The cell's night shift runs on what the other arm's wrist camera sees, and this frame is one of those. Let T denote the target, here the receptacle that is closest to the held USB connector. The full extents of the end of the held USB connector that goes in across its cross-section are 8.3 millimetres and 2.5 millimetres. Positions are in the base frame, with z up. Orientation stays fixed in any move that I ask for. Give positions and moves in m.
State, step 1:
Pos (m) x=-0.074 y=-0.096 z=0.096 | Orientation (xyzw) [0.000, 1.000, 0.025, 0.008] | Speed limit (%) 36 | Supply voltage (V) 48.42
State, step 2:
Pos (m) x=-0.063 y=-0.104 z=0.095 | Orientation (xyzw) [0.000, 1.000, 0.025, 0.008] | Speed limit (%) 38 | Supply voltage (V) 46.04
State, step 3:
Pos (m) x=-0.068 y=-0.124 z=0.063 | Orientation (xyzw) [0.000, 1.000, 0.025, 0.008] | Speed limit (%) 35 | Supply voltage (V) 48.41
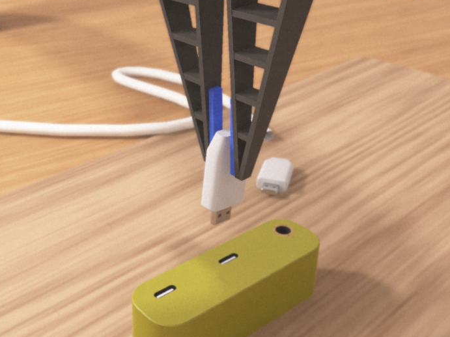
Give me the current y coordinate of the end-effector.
-0.124
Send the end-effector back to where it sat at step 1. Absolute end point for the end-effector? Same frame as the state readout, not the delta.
x=-0.074 y=-0.096 z=0.096
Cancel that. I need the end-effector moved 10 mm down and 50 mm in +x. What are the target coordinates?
x=-0.018 y=-0.124 z=0.053
